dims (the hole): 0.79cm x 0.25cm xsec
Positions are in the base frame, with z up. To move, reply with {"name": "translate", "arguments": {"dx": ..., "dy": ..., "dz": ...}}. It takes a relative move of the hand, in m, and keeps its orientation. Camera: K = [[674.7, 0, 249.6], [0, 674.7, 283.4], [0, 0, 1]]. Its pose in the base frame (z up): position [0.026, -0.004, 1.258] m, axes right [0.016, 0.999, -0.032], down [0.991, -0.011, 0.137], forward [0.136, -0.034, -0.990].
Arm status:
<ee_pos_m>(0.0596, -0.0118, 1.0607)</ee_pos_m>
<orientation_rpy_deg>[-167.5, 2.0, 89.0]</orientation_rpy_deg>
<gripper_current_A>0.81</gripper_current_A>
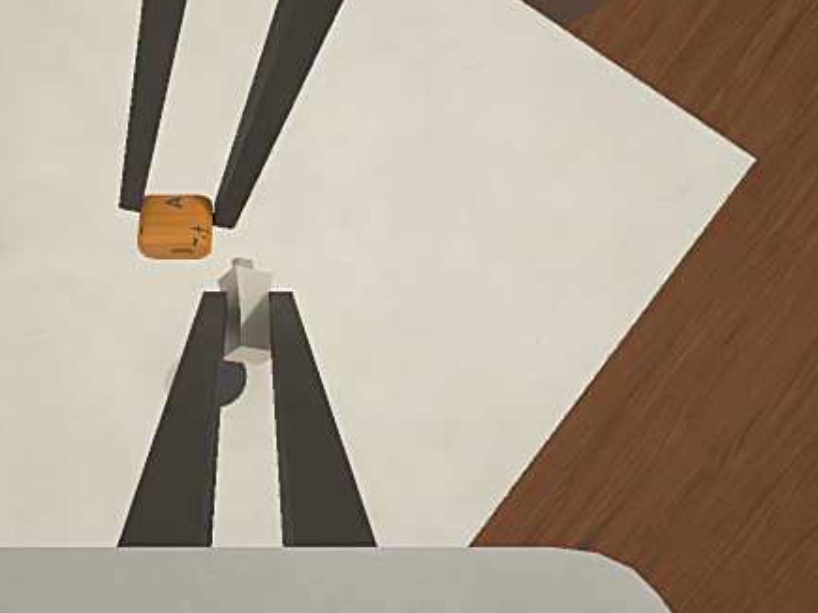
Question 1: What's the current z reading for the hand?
1.0607 m

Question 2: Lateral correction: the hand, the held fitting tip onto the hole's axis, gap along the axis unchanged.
{"name": "translate", "arguments": {"dx": -0.0018, "dy": -0.0186, "dz": 0.0029}}
